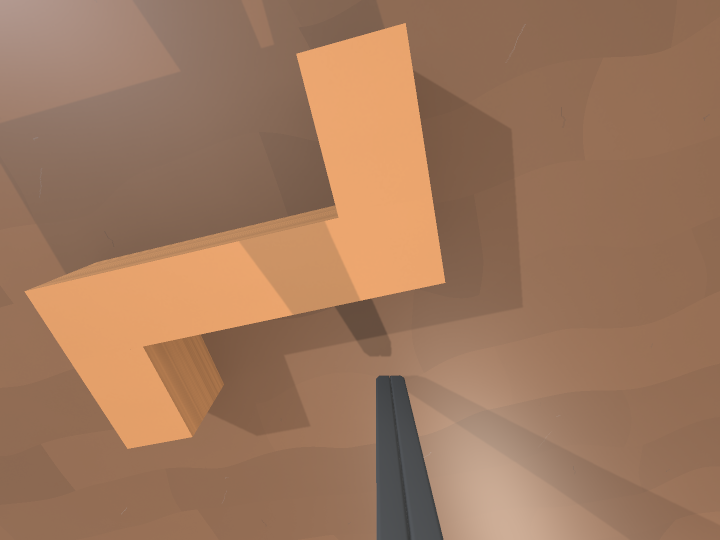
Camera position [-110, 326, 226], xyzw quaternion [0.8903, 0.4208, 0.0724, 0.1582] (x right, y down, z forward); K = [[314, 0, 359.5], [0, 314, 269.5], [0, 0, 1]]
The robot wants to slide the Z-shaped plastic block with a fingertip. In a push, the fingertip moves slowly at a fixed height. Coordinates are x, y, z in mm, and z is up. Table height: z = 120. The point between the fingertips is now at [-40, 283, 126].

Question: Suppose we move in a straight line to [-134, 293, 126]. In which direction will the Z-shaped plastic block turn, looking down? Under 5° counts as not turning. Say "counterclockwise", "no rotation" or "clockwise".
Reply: counterclockwise

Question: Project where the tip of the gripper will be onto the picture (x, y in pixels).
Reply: [226, 166]

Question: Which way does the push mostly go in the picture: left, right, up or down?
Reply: up

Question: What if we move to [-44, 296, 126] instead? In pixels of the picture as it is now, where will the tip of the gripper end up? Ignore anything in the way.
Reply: [409, 354]

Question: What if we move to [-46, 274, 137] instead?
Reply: [362, 403]
